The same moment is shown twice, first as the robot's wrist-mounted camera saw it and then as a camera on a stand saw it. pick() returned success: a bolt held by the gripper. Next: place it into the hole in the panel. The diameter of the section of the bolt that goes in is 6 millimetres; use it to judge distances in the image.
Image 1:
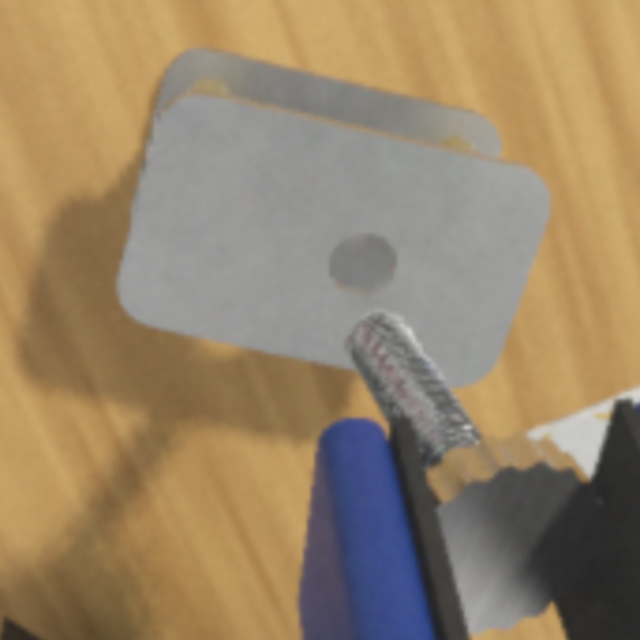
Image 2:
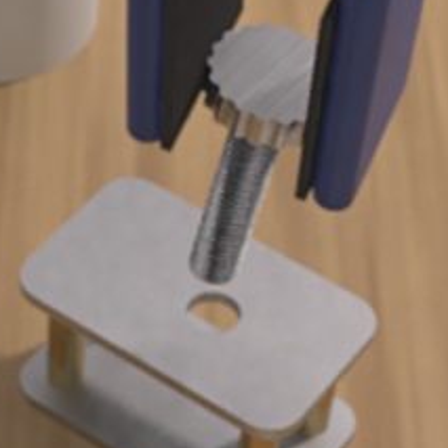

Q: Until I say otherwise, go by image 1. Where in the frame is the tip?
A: (376, 337)

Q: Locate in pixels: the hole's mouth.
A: (362, 264)

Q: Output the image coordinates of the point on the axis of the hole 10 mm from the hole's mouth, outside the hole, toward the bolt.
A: (376, 306)

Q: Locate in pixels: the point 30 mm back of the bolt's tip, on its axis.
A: (491, 525)

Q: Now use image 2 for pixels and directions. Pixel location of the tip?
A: (213, 266)

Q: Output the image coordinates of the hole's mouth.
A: (213, 312)

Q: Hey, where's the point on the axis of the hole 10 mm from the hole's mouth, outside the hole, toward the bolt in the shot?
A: (219, 258)

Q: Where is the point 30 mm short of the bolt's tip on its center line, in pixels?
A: (268, 94)

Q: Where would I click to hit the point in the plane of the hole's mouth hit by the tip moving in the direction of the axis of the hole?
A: (206, 327)

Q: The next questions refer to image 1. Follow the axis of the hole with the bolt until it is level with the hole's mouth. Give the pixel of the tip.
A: (361, 288)

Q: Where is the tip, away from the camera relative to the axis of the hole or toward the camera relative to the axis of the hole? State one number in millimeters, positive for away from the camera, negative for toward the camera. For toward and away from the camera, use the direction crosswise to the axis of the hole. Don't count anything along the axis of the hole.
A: 2.4

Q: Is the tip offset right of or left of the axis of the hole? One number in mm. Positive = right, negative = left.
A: -0.8

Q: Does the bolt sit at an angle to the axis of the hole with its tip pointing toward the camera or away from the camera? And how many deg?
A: toward, 2.8°

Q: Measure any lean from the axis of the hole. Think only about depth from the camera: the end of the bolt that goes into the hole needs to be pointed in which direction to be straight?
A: Away from the camera

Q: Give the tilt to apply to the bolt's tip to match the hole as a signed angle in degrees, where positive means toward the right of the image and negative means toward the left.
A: +7.2°

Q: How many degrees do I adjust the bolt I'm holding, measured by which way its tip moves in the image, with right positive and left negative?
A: 7.2°
